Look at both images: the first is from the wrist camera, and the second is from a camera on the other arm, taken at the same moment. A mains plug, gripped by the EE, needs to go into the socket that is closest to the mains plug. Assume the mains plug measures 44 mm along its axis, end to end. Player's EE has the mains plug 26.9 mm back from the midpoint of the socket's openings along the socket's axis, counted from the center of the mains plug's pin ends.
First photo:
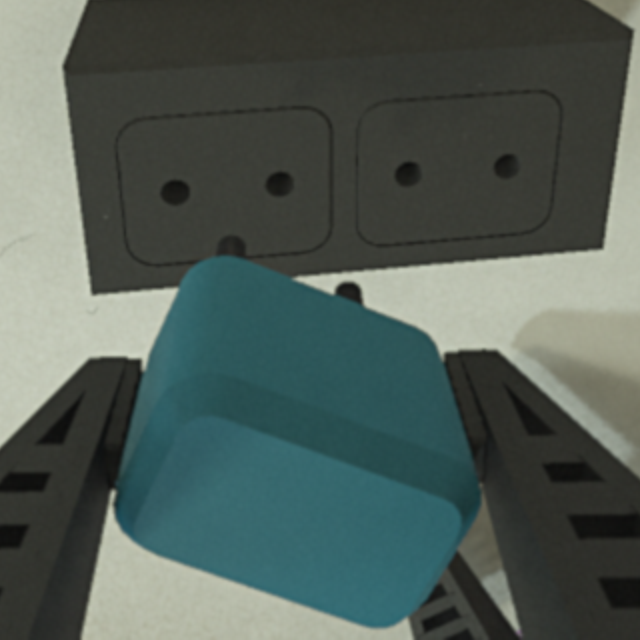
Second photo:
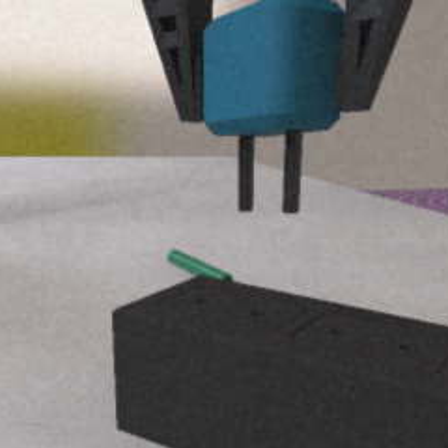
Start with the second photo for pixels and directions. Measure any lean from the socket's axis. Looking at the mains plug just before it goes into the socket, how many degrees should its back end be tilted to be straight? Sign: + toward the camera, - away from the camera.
+7.3°
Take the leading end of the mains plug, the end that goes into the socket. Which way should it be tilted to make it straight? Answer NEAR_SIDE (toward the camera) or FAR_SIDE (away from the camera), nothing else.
FAR_SIDE
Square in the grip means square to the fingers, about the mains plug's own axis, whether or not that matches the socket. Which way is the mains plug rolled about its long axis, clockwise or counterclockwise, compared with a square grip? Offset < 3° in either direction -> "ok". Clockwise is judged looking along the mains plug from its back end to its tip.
clockwise
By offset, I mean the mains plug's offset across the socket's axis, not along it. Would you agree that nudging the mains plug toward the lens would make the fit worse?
Yes
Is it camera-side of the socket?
Yes.
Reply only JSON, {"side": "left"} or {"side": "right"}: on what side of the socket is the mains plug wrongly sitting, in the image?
{"side": "right"}
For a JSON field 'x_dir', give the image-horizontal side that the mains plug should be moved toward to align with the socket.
left
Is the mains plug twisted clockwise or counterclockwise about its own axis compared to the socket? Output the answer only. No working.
clockwise
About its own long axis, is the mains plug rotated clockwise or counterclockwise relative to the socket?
clockwise
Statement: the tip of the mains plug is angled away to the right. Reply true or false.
true
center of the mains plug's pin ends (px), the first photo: x=290, y=269
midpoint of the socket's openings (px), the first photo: x=228, y=188
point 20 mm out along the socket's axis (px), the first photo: x=234, y=255
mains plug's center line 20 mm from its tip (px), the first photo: x=292, y=358
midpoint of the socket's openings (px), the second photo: x=231, y=307
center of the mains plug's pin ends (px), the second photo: x=266, y=212
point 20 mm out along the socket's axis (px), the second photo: x=235, y=236
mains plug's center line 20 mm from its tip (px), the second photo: x=269, y=127
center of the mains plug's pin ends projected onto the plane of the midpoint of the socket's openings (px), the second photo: x=258, y=311
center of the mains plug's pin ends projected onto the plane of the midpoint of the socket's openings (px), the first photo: x=271, y=176
